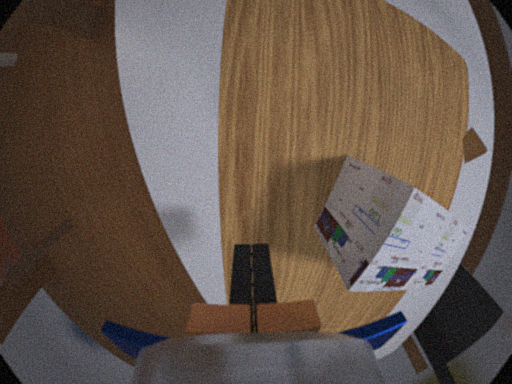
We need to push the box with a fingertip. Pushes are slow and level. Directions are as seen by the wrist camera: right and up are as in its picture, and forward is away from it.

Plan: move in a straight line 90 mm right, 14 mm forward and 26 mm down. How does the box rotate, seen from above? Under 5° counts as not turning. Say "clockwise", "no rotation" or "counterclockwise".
counterclockwise

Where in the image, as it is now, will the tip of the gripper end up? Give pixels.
(373, 275)

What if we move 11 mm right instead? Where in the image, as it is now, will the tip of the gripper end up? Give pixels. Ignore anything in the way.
(272, 258)

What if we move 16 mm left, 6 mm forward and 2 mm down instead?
(224, 257)

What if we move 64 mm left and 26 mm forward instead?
(165, 241)

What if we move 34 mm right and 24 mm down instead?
(309, 292)
